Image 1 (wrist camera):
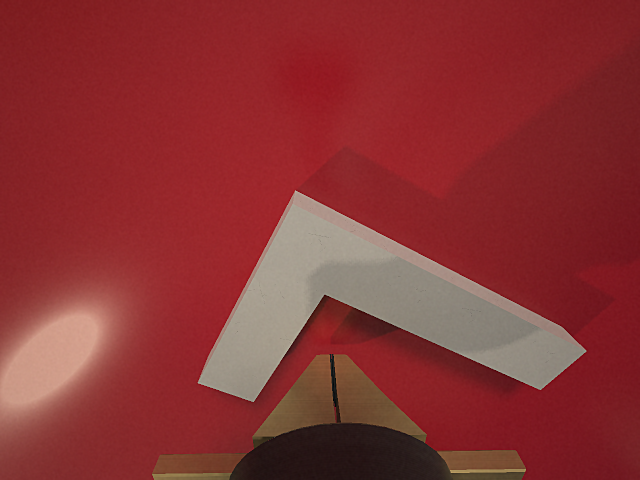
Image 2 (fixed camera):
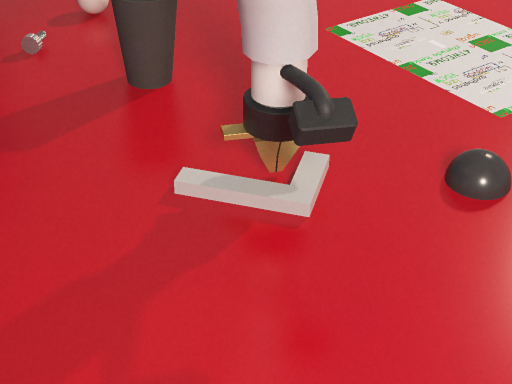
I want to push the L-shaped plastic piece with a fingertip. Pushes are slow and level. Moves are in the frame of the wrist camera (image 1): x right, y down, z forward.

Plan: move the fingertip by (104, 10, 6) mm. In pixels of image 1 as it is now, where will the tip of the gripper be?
(561, 374)

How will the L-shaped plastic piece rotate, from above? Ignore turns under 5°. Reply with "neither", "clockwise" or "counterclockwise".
neither
